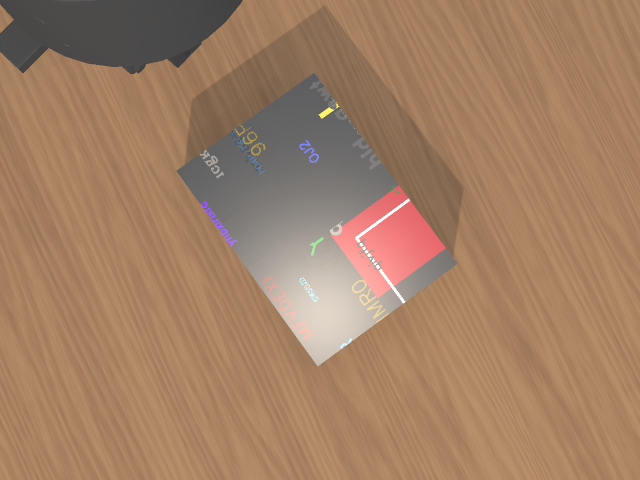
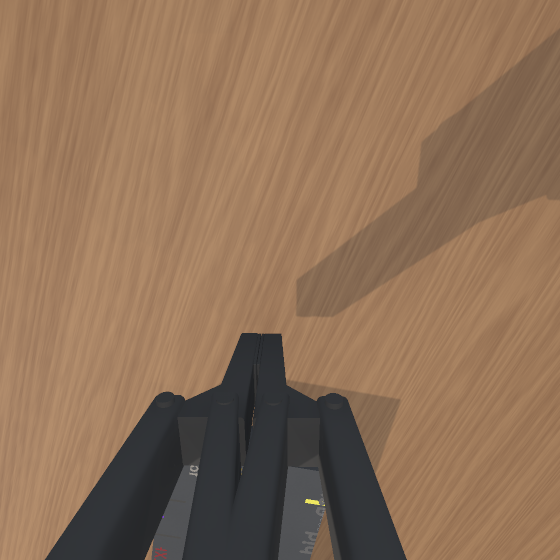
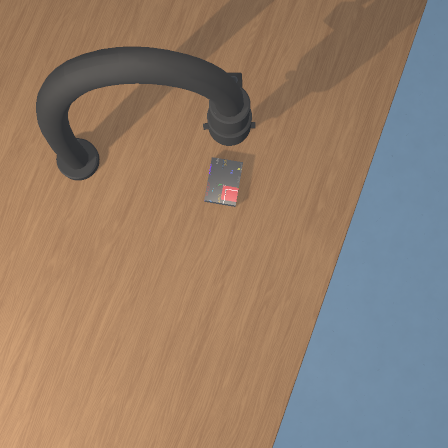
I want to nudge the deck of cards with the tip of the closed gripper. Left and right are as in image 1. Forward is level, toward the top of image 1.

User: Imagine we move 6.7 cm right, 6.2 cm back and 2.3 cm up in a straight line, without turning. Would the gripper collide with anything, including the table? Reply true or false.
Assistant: false
